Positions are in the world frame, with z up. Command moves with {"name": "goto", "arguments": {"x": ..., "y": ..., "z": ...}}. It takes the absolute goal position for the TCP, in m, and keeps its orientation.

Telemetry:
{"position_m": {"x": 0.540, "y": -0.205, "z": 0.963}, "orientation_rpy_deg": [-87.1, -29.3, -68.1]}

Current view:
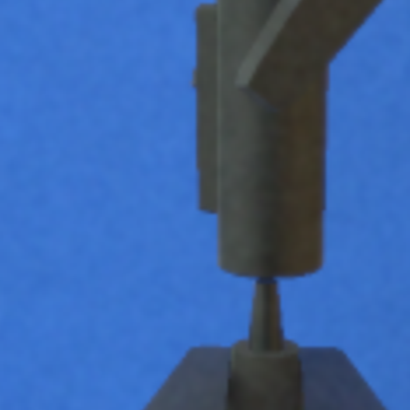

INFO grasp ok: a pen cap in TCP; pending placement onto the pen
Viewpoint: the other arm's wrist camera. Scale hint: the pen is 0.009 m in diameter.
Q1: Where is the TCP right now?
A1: {"x": 0.540, "y": -0.205, "z": 0.963}

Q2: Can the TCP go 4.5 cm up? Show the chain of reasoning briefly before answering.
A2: Now at {"x": 0.540, "y": -0.205, "z": 0.963}
Move by {"x": 0.000, "y": 0.000, "z": 0.045}
x: 0.540 + 0.000 = 0.540
y: -0.205 + 0.000 = -0.205
z: 0.963 + 0.045 = 1.008
Final answer: {"name": "goto", "arguments": {"x": 0.540, "y": -0.205, "z": 1.008}}
